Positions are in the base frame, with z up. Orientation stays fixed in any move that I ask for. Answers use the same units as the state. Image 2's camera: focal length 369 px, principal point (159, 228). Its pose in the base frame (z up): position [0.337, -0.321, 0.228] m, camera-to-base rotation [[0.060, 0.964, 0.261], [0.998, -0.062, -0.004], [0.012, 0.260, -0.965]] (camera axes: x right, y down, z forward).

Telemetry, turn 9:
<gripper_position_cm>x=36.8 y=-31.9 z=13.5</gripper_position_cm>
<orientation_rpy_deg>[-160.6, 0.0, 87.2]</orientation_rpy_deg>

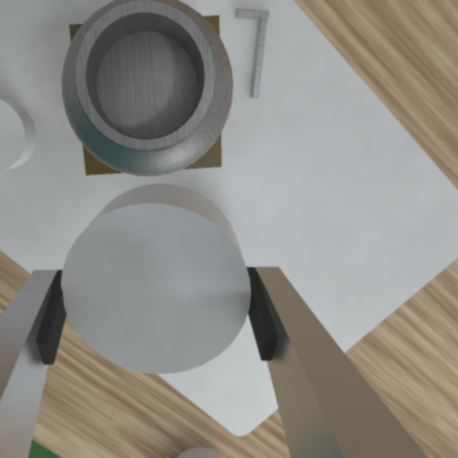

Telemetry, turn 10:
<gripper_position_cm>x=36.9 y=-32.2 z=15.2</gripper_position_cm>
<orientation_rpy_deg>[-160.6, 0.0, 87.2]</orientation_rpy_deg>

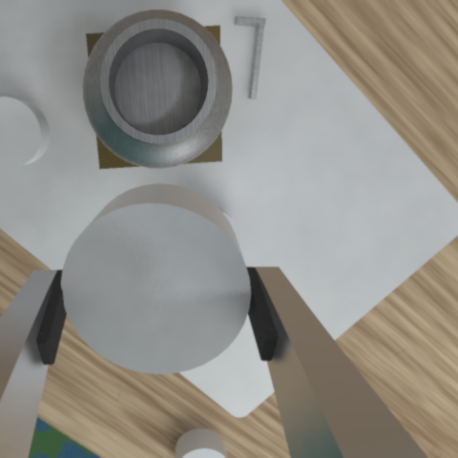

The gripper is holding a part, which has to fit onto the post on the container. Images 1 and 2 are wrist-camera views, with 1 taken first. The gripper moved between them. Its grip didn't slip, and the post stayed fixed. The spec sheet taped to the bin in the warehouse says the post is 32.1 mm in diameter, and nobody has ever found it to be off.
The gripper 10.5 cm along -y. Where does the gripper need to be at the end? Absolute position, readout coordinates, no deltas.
x=36.9 y=-42.7 z=15.2
